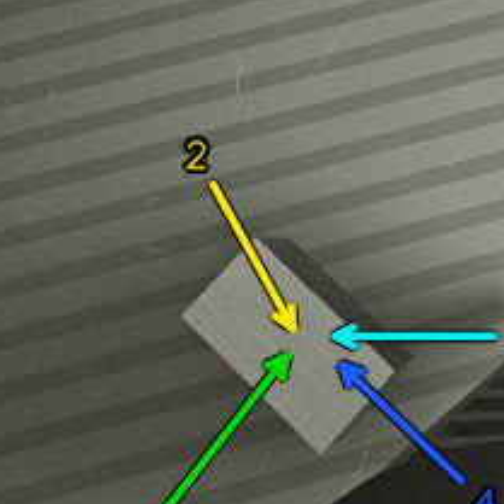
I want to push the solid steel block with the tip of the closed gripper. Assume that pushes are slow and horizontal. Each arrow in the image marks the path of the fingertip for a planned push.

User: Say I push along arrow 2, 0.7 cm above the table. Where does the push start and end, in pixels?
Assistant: From [212, 184] to [292, 327]

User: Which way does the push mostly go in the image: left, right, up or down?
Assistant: down

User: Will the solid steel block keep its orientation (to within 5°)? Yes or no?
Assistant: Yes
